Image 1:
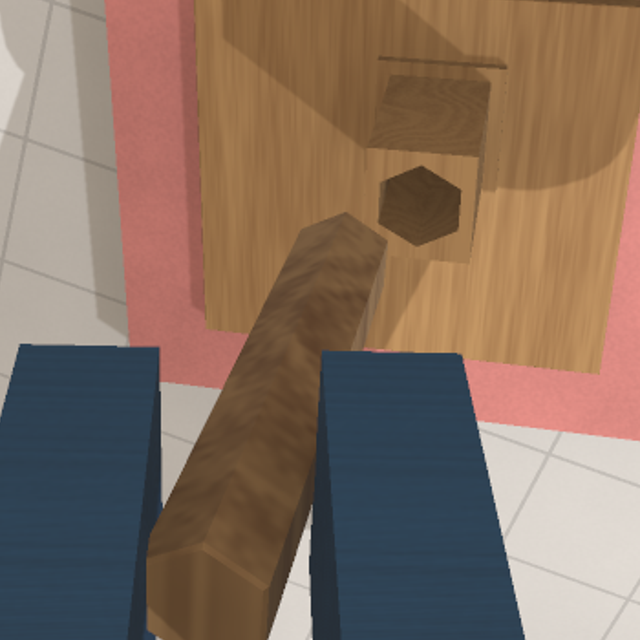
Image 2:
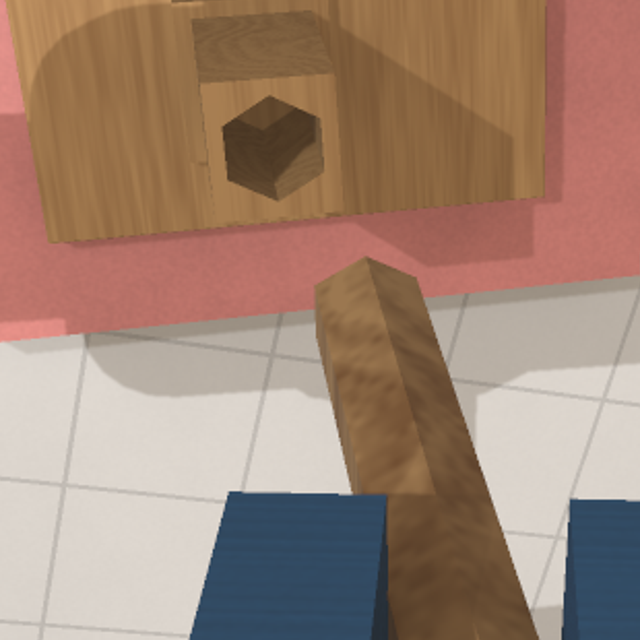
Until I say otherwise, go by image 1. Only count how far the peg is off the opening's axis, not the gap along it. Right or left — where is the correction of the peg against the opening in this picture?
Right
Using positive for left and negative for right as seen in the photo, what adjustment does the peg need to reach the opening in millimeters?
-7.2 mm
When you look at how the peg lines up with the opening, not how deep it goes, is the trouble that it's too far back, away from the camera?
No
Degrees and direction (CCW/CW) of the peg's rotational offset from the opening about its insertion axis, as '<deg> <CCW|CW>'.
1.9 CW
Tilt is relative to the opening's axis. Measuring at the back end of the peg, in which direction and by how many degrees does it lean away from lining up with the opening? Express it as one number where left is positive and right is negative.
+1.9°
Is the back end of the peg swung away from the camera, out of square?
No
